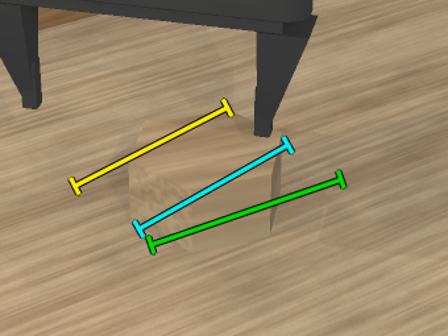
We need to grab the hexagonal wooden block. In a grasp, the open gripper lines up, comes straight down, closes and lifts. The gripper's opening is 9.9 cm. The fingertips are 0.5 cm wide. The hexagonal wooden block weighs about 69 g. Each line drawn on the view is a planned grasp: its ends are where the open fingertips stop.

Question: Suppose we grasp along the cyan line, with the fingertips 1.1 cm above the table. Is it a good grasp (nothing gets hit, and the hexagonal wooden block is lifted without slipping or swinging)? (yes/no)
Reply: yes
